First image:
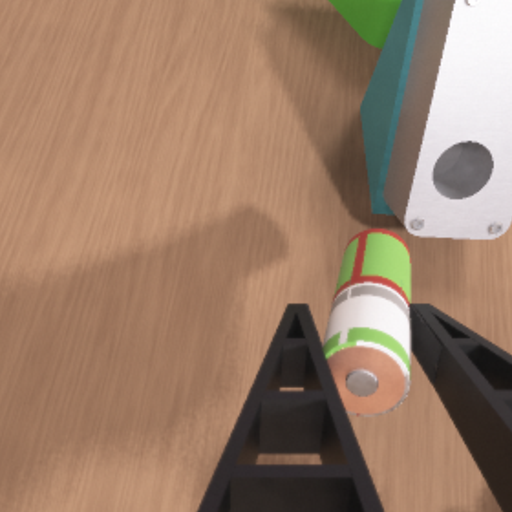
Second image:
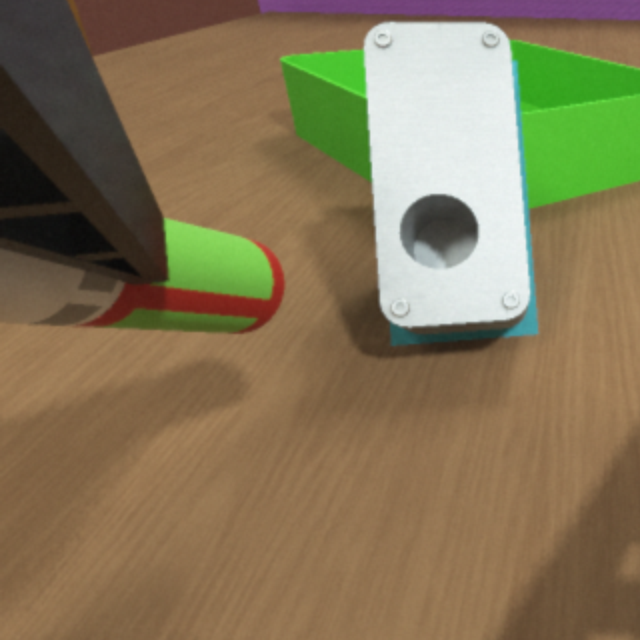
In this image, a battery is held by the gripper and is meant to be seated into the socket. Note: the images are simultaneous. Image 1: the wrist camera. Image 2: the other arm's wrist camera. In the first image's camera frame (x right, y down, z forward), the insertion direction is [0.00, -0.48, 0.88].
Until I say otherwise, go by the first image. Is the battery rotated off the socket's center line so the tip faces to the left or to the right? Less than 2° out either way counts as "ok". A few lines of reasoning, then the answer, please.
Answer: Tip at (376, 257)
50 mm back along its center line: (367, 336)
If it were straight, that would be at (427, 341)
The difference has a component of 57.4 px to the left
At about 3.9 px/mm, that's 57.4 / 3.9 = 14.7 mm
Its rear end leans asin(14.7 / 50) = 17° that way, so its tip points to the right
So: right
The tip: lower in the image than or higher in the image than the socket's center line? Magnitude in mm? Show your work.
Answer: Tip at (376, 257), socket at (462, 171)
Gap along the axis ≈ 40.2 mm
Pushed straight in, it lands at (349, 213)
Its miss has a component of 43.4 px toward the bottom of the picture
Scale that way ≈ 2.55 px/mm
Offset = 43.4 / 2.55 = 17.0 mm
So: lower, 17.0 mm
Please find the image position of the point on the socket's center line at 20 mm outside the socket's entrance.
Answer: (485, 188)
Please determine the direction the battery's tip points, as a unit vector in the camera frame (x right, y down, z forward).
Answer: [0.29, -0.45, 0.84]
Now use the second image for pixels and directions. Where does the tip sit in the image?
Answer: (241, 286)
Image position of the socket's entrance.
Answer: (439, 231)
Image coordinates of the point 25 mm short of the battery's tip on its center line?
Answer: (147, 272)
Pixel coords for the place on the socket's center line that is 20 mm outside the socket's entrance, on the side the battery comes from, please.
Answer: (431, 214)
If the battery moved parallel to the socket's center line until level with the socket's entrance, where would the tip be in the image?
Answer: (297, 306)
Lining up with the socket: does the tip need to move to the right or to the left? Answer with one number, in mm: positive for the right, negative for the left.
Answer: 37.4
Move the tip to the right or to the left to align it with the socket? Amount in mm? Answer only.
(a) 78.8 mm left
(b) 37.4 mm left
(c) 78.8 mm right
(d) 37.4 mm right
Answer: d
